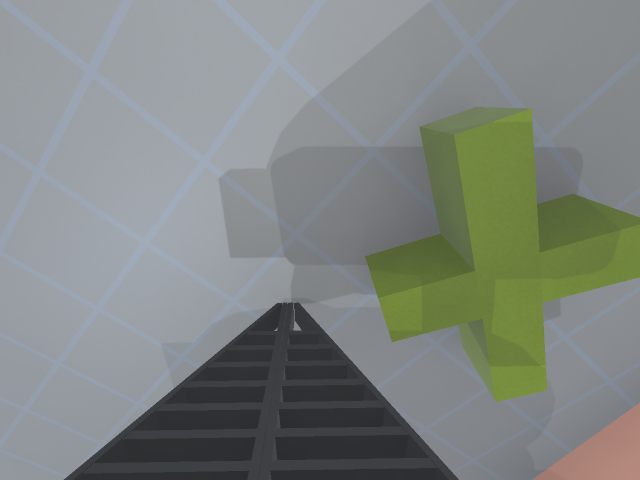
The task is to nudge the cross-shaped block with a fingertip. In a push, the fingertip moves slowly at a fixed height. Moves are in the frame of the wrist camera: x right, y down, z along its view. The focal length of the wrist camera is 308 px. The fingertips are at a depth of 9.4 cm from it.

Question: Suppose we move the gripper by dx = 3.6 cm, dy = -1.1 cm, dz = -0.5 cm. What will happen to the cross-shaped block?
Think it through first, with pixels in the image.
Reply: The push goes from [288, 311] to [409, 276].
In the image, it goes mostly right.
The center of mass is at [486, 264]. Projected to the push's height, it's at [477, 255].
The push's line passes through the center of mass.
Pushing right, through the center of mass, slides it with almost no turn.
Answer: It slides along with almost no turn.

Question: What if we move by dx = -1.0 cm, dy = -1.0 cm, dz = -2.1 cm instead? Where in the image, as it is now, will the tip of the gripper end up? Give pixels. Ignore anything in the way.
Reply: [235, 291]

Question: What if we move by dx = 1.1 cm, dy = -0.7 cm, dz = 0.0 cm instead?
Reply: [323, 287]

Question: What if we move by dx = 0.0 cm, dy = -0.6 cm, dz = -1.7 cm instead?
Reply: [282, 303]
